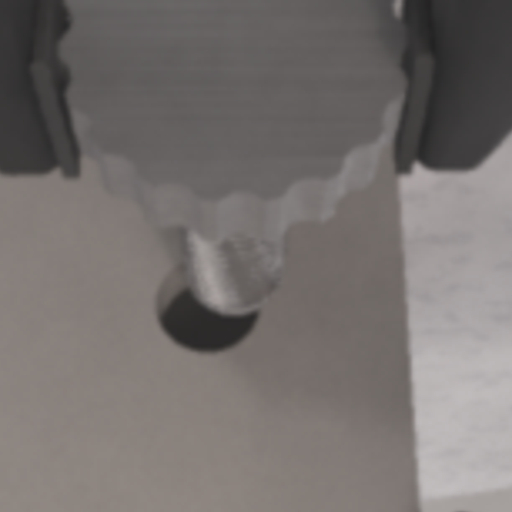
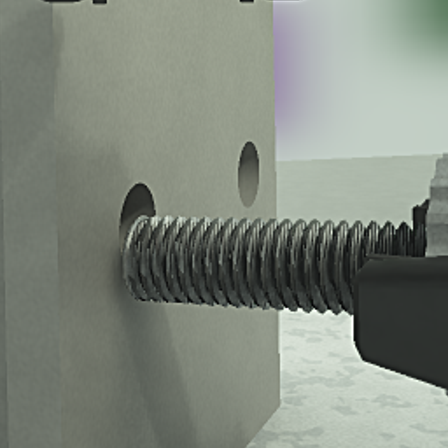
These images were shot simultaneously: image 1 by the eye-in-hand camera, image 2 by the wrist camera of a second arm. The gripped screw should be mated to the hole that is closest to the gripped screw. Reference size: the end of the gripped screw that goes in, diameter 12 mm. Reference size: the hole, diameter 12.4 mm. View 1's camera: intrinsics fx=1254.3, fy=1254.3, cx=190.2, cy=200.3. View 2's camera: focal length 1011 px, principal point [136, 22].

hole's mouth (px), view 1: [207, 303]
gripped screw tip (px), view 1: [234, 269]
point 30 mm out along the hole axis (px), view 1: [193, 182]
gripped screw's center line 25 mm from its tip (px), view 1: [234, 176]
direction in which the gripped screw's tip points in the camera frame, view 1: [0.03, 0.42, 0.91]
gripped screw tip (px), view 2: [139, 257]
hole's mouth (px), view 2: [138, 226]
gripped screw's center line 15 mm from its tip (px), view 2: [240, 262]
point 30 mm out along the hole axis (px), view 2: [344, 242]
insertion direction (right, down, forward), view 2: [-0.90, 0.01, 0.43]
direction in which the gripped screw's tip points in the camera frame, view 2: [-0.89, 0.06, 0.45]
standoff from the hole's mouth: 2 mm
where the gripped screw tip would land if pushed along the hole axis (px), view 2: [129, 256]
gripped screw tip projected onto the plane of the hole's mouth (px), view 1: [234, 274]
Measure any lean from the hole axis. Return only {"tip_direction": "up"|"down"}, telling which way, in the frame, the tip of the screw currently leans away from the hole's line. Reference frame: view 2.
{"tip_direction": "down"}
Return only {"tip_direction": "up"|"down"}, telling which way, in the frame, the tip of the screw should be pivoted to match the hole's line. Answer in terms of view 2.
{"tip_direction": "up"}
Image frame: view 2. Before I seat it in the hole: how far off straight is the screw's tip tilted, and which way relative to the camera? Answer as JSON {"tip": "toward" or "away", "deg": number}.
{"tip": "away", "deg": 2}
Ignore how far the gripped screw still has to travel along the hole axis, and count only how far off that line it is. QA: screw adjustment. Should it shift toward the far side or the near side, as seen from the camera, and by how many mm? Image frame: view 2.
Far side, 2 mm
